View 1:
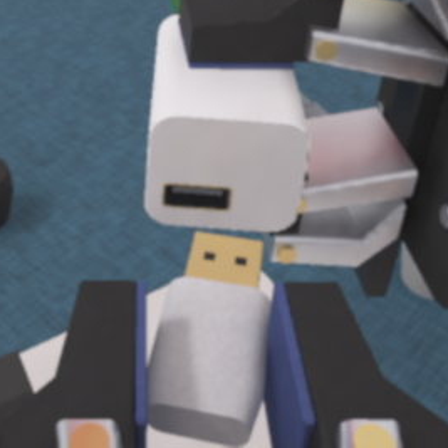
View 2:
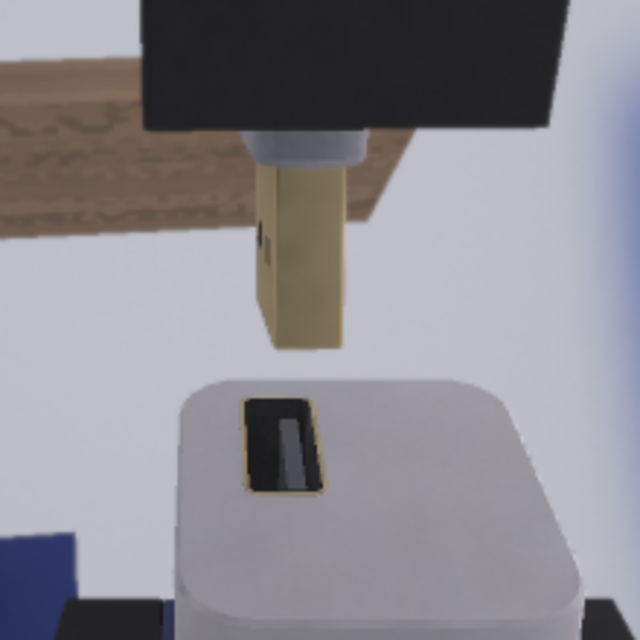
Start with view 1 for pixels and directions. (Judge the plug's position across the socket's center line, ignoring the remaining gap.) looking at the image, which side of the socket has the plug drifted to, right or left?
right
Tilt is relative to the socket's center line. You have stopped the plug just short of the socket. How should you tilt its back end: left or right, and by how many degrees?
Right, 10°
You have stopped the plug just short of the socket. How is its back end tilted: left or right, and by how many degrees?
Left, 10°
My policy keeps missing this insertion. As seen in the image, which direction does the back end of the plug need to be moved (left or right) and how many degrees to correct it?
Right, 10 degrees
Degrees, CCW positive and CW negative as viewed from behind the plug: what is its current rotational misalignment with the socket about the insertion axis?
3°
